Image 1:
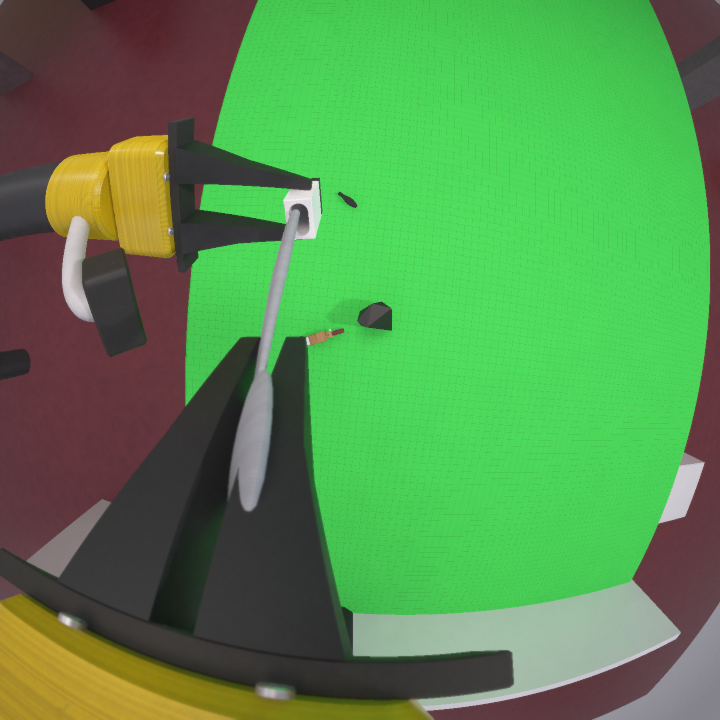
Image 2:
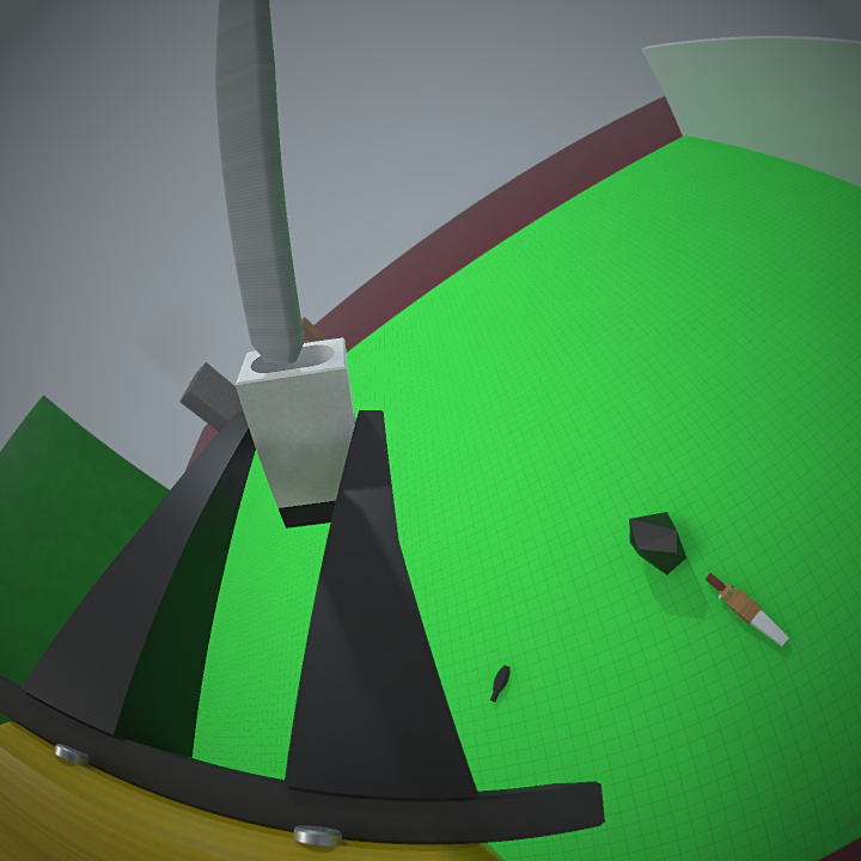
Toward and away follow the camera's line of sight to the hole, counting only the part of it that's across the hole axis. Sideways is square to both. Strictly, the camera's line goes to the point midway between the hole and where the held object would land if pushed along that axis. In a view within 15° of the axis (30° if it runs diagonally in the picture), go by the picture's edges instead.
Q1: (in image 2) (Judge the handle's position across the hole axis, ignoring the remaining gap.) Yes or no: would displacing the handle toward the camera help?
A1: No
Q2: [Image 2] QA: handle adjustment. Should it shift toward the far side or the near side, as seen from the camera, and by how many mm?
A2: Far side, 2.5 mm
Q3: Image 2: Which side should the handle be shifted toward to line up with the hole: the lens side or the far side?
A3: the far side
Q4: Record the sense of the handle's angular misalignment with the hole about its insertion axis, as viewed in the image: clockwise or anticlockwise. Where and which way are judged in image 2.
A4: clockwise
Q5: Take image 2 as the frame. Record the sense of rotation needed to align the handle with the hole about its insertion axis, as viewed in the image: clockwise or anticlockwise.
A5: anticlockwise
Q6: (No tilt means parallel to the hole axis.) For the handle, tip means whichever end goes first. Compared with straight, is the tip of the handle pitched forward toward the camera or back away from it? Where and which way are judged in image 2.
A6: The tip is pitched forward toward the camera.
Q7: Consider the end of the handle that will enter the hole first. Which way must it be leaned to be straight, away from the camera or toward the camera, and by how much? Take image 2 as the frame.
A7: Away from the camera, 4.3°
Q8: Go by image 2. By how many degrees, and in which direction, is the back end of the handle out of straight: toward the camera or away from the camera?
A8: 4.3°, away from the camera
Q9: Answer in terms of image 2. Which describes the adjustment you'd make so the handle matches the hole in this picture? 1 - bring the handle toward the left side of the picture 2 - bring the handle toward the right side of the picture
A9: 2
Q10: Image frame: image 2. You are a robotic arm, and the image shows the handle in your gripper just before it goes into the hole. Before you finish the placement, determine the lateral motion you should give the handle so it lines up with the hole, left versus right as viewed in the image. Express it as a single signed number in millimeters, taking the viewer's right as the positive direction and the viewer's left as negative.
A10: +2.4 mm
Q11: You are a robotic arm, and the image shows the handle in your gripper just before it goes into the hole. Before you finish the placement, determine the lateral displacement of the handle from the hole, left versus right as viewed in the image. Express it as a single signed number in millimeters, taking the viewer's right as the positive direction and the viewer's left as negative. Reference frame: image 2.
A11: -2.4 mm
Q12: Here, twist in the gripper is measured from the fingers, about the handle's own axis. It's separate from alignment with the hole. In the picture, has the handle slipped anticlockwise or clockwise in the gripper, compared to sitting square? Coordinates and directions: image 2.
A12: clockwise
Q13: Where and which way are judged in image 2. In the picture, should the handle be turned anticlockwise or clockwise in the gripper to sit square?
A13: anticlockwise
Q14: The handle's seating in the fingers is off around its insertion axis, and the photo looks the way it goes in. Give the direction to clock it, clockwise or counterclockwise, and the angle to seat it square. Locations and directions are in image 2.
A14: counterclockwise, 28.6°
